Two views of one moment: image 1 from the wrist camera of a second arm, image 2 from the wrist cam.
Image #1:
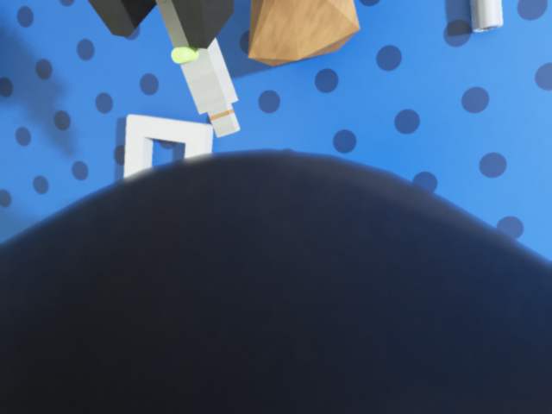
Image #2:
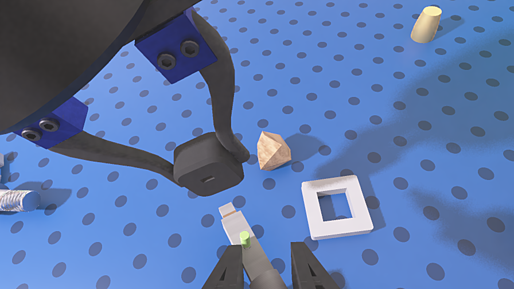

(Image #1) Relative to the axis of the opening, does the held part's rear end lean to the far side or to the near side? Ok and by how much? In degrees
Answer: near side, 1°
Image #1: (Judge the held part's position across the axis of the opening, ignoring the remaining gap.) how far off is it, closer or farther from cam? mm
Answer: closer, 4.7 mm
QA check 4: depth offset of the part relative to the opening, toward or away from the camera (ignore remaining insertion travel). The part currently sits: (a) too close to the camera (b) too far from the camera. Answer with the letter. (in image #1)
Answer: a
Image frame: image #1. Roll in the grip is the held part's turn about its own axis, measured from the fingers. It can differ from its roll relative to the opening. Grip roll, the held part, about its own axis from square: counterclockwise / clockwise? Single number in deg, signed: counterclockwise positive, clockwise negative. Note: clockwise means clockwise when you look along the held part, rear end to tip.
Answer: 1
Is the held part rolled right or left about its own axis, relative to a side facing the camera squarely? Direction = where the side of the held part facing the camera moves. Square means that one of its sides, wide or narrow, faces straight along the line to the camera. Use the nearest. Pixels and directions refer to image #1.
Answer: left
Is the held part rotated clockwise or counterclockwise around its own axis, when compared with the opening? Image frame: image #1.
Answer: clockwise
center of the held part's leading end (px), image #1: [228, 133]
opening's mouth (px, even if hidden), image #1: [268, 206]
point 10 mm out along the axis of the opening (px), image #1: [268, 169]
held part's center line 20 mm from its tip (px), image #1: [198, 52]
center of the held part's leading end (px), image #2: [225, 206]
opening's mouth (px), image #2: [207, 179]
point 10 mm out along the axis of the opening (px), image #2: [208, 198]
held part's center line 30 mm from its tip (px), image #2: [260, 272]
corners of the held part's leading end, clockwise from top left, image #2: [218, 207], [231, 201], [231, 205], [219, 211]
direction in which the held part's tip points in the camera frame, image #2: [-0.46, -0.59, 0.66]
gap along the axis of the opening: 19.5 mm
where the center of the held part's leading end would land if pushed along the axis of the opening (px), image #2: [220, 166]
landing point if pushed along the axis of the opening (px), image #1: [229, 210]
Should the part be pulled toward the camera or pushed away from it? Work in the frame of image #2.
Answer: pushed
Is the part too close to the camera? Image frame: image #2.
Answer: Yes.
